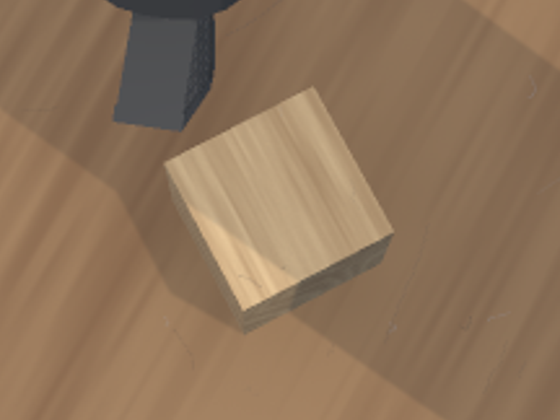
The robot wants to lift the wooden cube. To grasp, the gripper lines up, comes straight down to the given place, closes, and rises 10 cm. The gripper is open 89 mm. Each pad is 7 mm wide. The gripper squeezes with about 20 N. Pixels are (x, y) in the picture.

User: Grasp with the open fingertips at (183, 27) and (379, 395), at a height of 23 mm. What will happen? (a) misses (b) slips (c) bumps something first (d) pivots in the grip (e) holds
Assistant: e
